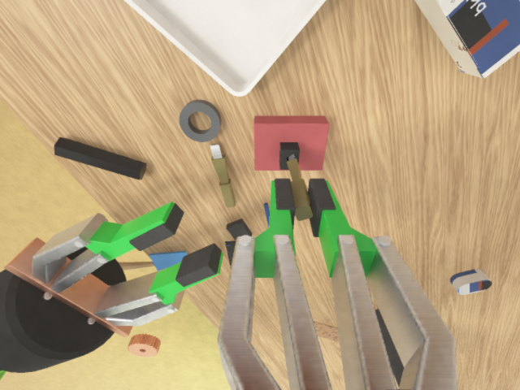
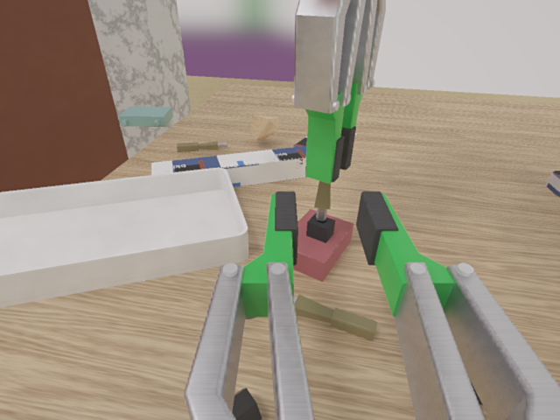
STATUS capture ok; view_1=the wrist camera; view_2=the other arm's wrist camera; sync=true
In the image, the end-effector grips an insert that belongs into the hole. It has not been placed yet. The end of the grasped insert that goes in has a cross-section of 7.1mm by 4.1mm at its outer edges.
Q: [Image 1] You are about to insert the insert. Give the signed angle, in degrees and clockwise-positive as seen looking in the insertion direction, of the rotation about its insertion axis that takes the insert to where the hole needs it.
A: +21.0°
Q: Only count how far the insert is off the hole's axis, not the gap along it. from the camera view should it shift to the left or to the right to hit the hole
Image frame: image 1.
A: to the left
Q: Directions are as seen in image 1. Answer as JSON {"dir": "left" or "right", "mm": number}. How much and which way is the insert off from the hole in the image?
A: {"dir": "right", "mm": 2}
